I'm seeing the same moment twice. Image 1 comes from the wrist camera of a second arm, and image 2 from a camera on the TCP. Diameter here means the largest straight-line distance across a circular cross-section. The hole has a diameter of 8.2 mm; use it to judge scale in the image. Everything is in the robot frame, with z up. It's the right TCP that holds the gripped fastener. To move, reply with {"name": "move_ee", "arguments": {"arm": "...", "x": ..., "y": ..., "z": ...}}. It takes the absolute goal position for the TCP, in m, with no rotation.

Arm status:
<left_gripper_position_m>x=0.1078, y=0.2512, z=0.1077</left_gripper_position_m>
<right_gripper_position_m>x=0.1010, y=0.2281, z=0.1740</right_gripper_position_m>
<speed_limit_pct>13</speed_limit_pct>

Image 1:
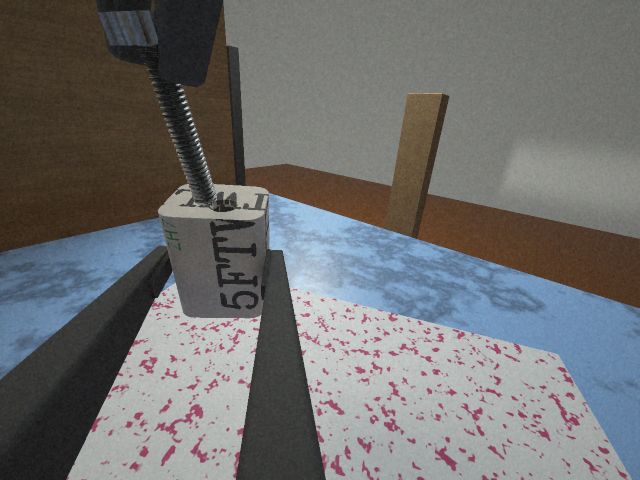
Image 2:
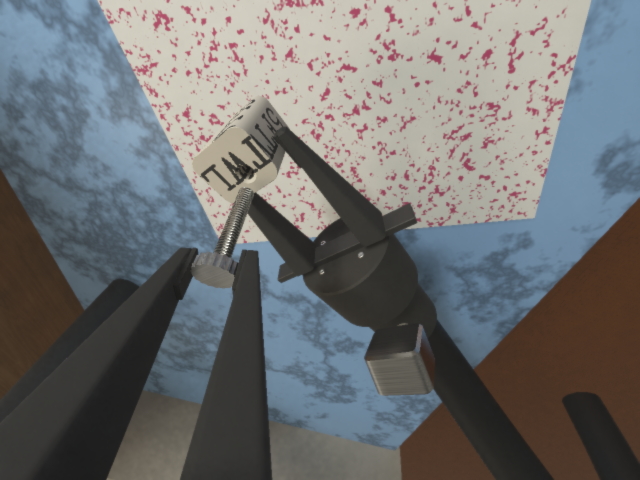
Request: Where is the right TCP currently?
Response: x=0.1010, y=0.2281, z=0.1740
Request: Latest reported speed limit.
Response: 13%
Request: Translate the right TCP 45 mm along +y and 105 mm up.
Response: {"name": "move_ee", "arguments": {"arm": "right", "x": 0.1010, "y": 0.2731, "z": 0.2790}}
